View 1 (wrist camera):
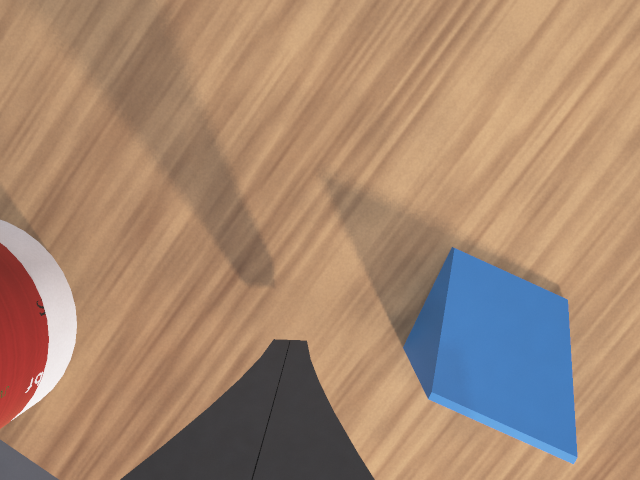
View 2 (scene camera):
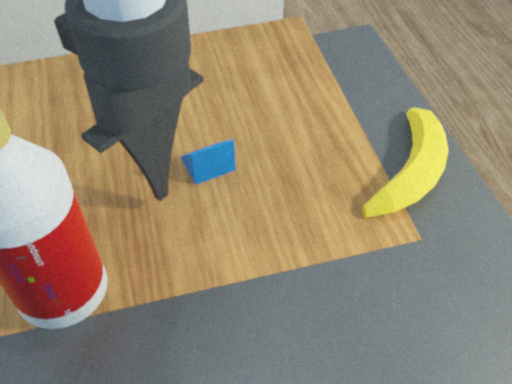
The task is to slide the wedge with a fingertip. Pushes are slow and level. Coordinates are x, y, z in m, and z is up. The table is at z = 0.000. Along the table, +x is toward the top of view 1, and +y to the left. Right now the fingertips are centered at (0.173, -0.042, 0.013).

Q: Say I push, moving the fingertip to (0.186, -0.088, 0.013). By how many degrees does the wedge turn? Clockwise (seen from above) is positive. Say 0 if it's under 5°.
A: 19

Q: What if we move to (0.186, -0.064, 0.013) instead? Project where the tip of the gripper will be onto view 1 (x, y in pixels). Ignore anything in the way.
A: (362, 306)

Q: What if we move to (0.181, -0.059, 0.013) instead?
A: (346, 322)

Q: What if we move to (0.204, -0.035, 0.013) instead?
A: (265, 247)

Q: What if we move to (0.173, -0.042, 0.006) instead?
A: (292, 339)
